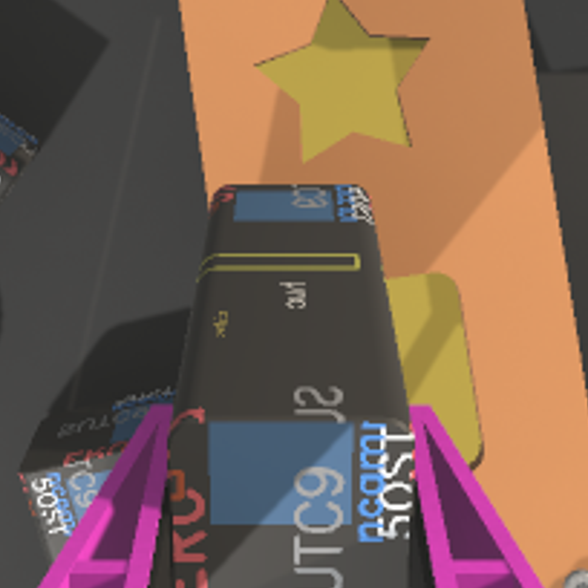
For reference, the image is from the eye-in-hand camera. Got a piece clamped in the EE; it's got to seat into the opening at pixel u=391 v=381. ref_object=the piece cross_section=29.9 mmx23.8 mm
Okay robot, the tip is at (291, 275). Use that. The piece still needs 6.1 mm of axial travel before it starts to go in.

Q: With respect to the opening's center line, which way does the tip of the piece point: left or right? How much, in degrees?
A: left, 1.9°
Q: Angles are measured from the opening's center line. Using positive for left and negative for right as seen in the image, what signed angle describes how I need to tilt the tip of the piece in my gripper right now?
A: -1.9°
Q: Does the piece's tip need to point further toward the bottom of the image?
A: Yes
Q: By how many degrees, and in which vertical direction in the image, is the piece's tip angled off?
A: 18.8° up
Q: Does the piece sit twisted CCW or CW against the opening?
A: It sits twisted 8.8° CW.
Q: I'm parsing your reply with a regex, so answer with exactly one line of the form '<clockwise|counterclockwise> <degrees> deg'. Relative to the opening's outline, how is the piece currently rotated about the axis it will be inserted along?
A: clockwise 8.8 deg
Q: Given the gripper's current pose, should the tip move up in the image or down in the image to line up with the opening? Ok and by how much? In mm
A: down, 17 mm
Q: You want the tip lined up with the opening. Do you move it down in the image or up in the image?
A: down
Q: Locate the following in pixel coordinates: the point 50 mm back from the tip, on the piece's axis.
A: (291, 472)
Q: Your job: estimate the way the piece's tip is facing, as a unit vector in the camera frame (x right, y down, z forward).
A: [0.00, -0.28, 0.96]
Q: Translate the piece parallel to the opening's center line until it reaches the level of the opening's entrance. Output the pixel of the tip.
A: (292, 270)
